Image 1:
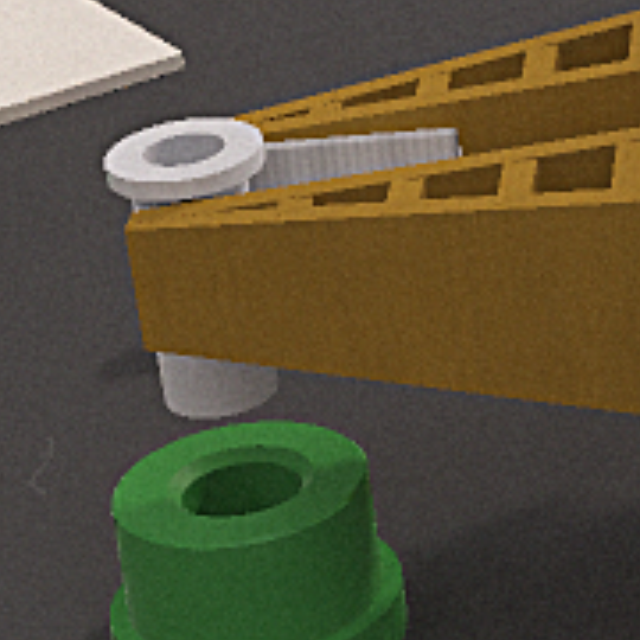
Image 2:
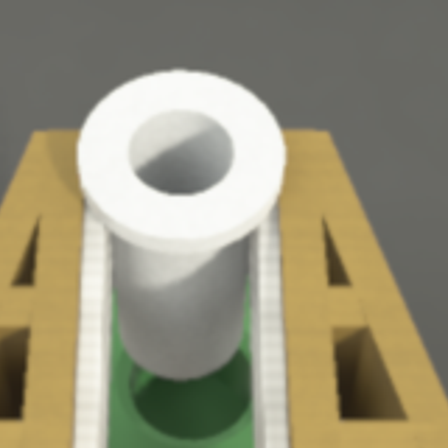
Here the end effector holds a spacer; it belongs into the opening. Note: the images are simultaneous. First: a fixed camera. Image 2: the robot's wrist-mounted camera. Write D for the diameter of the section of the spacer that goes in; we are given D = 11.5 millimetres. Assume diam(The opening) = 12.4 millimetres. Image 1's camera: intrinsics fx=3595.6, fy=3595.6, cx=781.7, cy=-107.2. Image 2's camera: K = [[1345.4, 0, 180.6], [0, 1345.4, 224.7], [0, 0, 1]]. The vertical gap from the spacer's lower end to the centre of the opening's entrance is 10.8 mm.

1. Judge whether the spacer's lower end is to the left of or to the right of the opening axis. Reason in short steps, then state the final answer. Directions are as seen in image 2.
Tip at (181, 322), opening at (191, 376)
Gap along the axis ≈ 10.8 mm
Pushed straight in, it lands at (181, 374)
Its miss has a component of 10.6 px left
Scale that way ≈ 10.15 px/mm
Offset = 10.6 / 10.15 = 1.0 mm
Final answer: Left
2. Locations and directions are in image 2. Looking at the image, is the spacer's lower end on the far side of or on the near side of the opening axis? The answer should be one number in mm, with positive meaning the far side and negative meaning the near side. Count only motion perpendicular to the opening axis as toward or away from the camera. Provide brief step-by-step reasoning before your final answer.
Image 2: tip at (181, 322), opening at (191, 376)
Image 1: tip at (222, 391), opening at (240, 480)
Let g be the gap along the axis, d the offset away from image 2's camera, and s the offset to the right in image 2
s ≈ -1.0 mm
In image 2 it looks 4.9 mm out along the axis: 0.44 g + 0.9 d + 0.01 s = 4.9
In image 1 it looks 9.1 mm out along the axis: 0.89 g + 0.1 d + 0.45 s = 9.1
Solving: g = 10.7 mm, d = 0.2 mm
Final answer: 0.2
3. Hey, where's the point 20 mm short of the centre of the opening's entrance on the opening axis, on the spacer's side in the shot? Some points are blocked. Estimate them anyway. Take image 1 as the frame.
(214, 303)
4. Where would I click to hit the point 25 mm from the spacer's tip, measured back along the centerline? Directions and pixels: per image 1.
(186, 164)
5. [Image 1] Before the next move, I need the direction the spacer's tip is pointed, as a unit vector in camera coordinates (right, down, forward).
[0.09, 0.94, 0.33]
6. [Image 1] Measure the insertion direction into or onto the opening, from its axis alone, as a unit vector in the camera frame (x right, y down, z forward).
[0.08, 0.94, 0.33]
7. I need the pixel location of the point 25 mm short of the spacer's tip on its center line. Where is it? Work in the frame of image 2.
(181, 164)
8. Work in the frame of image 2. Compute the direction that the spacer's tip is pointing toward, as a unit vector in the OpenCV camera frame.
[0.00, 0.54, 0.84]
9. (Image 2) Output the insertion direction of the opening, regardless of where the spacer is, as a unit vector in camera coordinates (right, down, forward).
[0.00, 0.53, 0.85]
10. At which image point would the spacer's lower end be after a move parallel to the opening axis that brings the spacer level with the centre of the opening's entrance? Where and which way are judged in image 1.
(235, 485)
